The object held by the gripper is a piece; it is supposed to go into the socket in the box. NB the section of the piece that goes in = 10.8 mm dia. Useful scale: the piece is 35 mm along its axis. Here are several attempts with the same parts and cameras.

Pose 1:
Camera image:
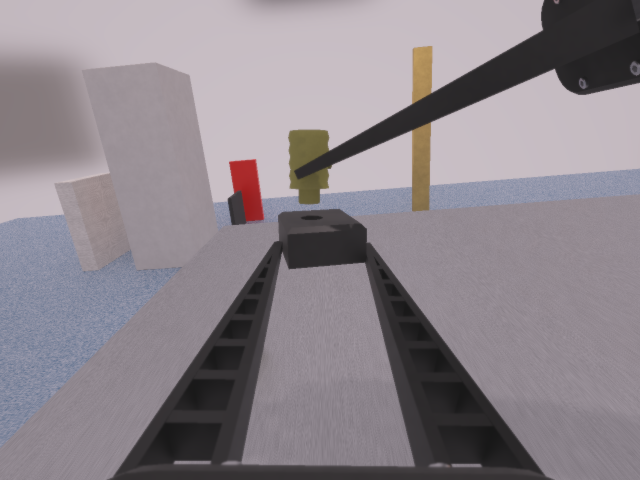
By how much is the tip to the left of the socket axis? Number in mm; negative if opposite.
1.1

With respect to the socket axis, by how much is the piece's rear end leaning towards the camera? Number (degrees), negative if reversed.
-3
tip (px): (309, 203)
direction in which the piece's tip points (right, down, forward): [0.00, 0.97, 0.23]

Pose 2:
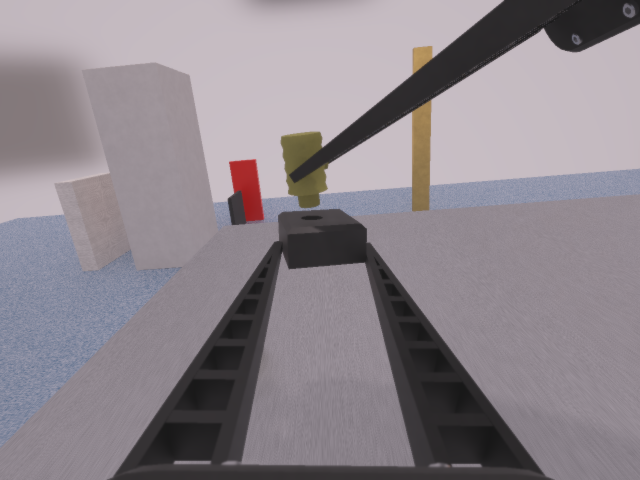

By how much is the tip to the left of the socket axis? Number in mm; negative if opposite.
0.9

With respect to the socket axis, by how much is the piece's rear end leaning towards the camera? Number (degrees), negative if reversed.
5
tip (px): (309, 205)
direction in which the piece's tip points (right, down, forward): [0.12, 0.93, 0.36]

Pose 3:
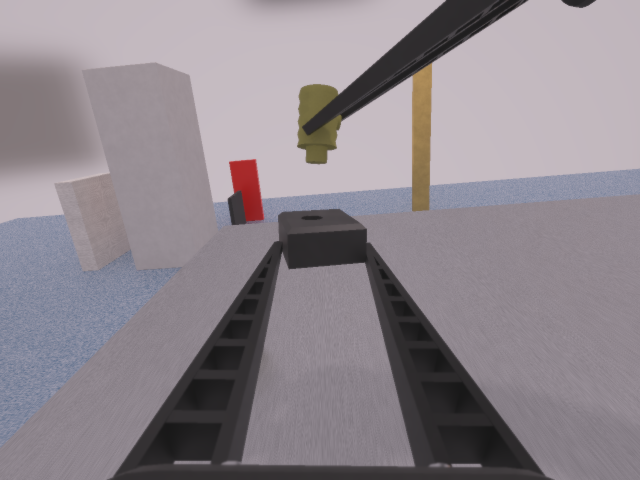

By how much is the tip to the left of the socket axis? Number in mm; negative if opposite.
-2.8

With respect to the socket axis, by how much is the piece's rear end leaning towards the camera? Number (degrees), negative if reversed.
-11
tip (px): (316, 162)
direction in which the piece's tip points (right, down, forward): [-0.04, 1.00, 0.09]

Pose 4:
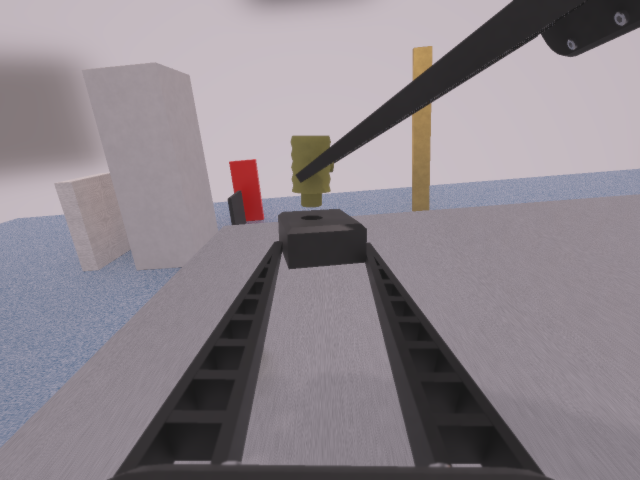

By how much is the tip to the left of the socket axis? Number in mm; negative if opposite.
0.0

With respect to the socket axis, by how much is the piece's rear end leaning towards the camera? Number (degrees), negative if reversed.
0
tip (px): (311, 205)
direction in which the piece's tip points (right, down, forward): [0.01, 0.96, 0.28]

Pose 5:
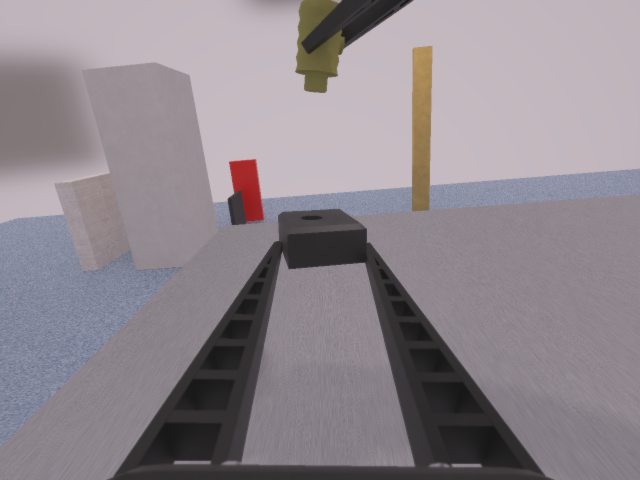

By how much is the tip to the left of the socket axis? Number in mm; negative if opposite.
-2.8

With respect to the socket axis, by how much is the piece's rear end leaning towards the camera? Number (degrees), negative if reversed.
2
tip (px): (315, 91)
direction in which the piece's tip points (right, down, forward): [-0.08, 0.95, 0.31]

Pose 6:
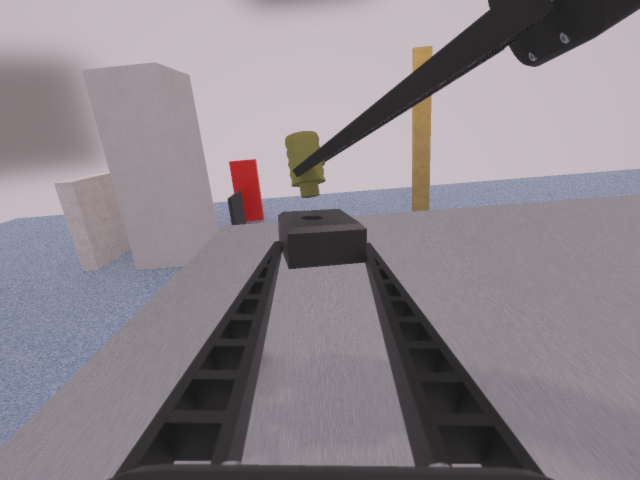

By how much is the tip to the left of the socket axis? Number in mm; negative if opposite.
0.4

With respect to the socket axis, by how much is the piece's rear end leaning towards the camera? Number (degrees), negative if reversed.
-16
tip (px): (310, 196)
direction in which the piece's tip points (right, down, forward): [0.15, 0.99, 0.01]

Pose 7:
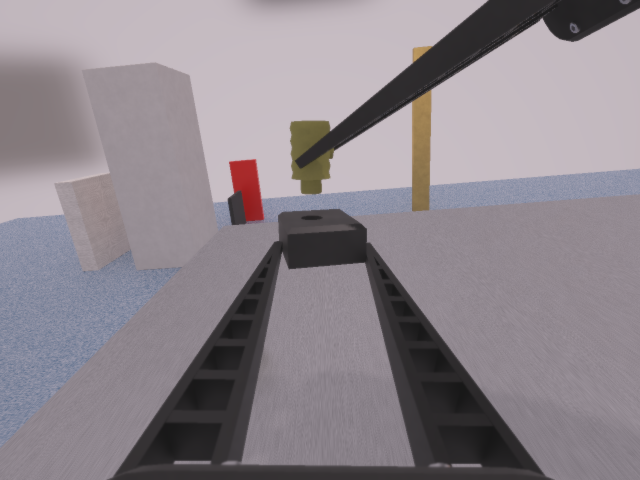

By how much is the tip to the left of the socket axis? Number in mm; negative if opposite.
0.0

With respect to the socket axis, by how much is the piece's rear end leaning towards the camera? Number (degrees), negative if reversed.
0
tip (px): (311, 193)
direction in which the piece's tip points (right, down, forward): [0.01, 0.96, 0.28]

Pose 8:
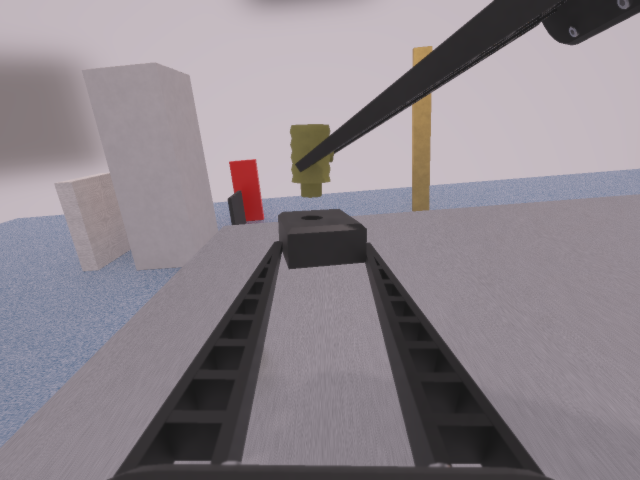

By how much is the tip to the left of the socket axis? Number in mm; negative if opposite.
0.0

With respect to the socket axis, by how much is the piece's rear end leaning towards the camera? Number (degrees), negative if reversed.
0
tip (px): (311, 196)
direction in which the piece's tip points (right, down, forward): [0.02, 0.96, 0.28]
